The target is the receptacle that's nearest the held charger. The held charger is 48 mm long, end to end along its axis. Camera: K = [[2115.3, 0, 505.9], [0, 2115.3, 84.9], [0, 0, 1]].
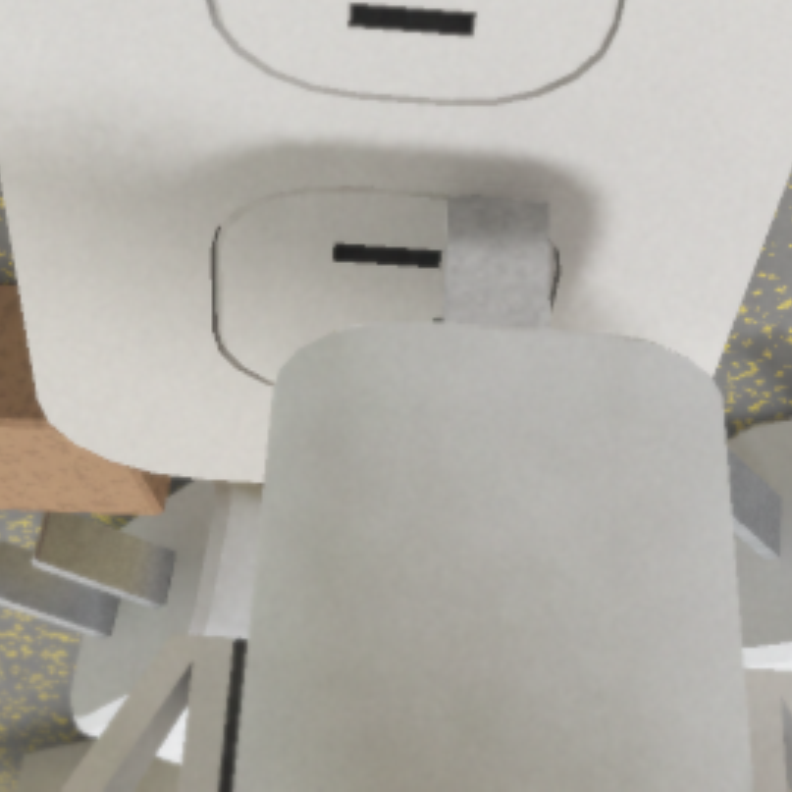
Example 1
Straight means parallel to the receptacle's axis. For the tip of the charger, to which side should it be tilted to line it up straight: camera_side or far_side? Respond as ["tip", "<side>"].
["tip", "camera_side"]

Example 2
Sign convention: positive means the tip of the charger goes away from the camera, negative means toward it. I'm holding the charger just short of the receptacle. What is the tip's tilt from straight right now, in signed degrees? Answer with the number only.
7

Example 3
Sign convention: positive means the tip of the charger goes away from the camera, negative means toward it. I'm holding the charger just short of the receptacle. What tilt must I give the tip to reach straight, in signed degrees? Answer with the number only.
-7

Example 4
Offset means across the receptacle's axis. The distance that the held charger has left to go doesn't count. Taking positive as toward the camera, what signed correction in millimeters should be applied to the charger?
-8 mm

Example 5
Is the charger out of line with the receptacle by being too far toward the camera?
Yes

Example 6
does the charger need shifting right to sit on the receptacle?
no

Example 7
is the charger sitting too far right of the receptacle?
yes
